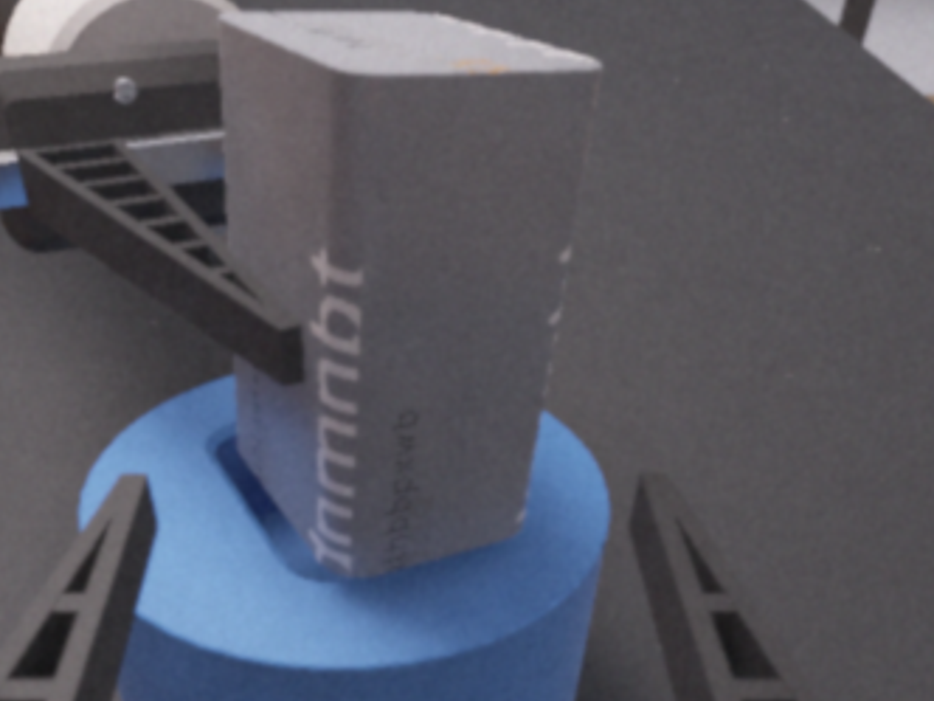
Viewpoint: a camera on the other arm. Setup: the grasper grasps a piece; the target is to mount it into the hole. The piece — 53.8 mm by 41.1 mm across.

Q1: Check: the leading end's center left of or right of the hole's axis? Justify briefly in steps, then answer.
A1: Leading end at (374, 481), hole at (350, 474)
Gap along the axis ≈ 3.9 mm
Pushed straight in, it lands at (374, 497)
Its miss has a component of 23.6 px right
Scale that way ≈ 4.92 px/mm
Offset = 23.6 / 4.92 = 4.8 mm
Final answer: Right

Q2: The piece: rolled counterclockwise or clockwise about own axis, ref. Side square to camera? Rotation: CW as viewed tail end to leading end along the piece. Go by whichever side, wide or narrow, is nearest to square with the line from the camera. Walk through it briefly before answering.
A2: Across its leading end, its midline runs from (276, 504) to (462, 461)
Square to the camera, that would run from (269, 475) to (477, 487)
So it's rolled about 29° counterclockwise
Final answer: Counterclockwise

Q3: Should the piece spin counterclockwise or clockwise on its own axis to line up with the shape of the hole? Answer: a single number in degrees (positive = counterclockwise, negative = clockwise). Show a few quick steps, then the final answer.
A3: Across its leading end, its midline runs from (276, 504) to (462, 461)
Matched to the hole, that would run from (276, 504) to (462, 461)
So it's rolled about 0°
Final answer: 0

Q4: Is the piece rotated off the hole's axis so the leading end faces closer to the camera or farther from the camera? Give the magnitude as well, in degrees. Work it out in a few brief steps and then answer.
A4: Leading end at (374, 481)
50 mm back along its center line: (388, 226)
If it were straight, that would be at (374, 229)
The difference has a component of 4.2 px farther from the camera
At about 2.15 px/mm, that's 4.2 / 2.15 = 2.0 mm
Its tail end leans asin(2.0 / 50) = 2° that way, so its leading end points closer to the camera
Final answer: 2° closer

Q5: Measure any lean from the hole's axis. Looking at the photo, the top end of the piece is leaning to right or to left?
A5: right

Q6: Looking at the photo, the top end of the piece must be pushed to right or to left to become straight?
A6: left

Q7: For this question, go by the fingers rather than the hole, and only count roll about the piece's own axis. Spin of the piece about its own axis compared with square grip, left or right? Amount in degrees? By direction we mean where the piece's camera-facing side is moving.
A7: 0°

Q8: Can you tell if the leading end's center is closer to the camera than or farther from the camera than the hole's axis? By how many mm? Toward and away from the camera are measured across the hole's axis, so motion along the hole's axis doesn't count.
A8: 8.5 mm closer

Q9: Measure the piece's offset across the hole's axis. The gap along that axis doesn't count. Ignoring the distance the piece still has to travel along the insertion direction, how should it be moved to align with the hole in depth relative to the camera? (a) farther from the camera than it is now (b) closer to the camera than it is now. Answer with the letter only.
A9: a

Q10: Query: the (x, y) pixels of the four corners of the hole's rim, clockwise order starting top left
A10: (203, 433), (382, 390), (516, 519), (307, 586)

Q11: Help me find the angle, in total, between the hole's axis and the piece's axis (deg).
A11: 3
